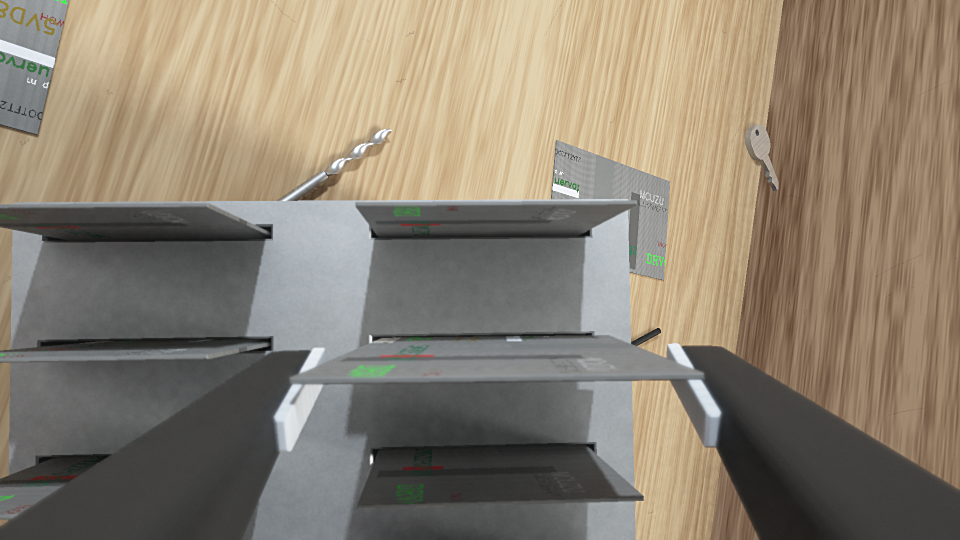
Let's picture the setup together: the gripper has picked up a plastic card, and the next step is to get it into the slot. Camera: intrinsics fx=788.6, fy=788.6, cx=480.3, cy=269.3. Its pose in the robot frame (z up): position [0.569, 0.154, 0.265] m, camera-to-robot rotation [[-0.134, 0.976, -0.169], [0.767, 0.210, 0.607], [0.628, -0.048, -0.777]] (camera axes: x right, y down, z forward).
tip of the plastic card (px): (495, 338)
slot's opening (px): (483, 341)
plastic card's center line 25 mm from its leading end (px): (495, 345)
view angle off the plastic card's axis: 3.5°
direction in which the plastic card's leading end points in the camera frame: [0.02, 0.03, 1.00]

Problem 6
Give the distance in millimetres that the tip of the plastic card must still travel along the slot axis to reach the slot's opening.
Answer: Unclear when looking along the axis: about 0 to 16 mm. A side view would help.
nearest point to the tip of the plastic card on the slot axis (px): (486, 343)
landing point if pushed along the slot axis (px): (491, 336)
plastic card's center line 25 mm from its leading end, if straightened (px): (504, 342)

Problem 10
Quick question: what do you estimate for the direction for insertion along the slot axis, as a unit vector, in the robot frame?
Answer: [-0.11, 0.57, -0.81]

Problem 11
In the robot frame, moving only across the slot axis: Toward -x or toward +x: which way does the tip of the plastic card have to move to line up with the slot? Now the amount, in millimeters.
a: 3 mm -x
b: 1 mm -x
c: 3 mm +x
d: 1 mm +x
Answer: d

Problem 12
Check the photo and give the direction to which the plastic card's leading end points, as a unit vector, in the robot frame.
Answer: [-0.15, 0.63, -0.77]

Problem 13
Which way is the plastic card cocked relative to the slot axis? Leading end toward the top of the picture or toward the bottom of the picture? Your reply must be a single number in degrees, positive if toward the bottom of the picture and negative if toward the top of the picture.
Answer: -1.5

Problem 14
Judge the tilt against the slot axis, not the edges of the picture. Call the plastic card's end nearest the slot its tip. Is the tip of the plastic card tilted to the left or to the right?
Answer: The tip is tilted to the right.

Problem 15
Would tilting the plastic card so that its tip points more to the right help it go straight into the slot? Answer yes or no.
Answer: no

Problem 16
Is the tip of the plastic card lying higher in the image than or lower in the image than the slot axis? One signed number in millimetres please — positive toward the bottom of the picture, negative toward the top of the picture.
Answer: -1

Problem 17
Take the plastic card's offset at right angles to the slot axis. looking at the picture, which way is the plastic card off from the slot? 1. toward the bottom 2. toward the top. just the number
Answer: 2
